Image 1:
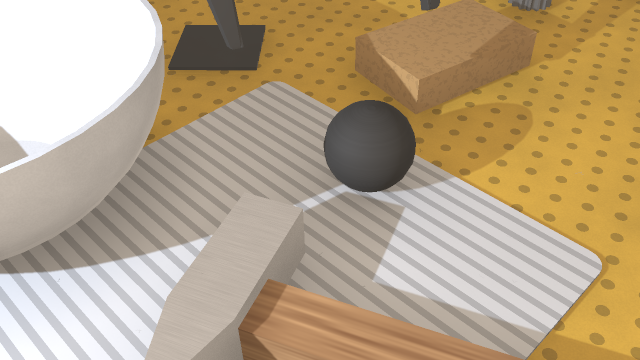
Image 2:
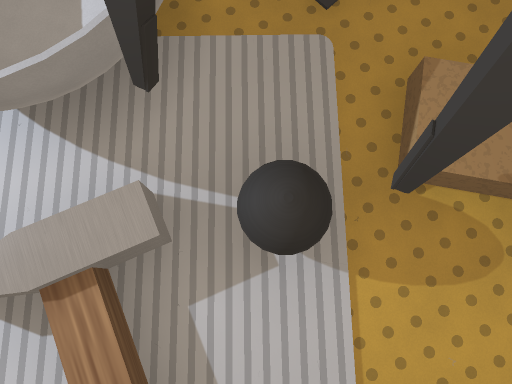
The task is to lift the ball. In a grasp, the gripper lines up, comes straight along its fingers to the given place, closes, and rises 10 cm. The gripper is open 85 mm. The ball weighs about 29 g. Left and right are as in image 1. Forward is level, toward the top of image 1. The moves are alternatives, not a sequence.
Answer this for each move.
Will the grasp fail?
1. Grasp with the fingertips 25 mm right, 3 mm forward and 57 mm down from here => No.
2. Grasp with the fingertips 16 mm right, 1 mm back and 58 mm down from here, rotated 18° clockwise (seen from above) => No.
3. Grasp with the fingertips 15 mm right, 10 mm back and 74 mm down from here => No.
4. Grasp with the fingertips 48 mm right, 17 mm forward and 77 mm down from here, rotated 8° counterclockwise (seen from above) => Yes.
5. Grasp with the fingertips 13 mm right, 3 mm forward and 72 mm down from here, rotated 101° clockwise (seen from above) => No.
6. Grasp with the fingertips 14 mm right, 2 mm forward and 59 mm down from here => No.
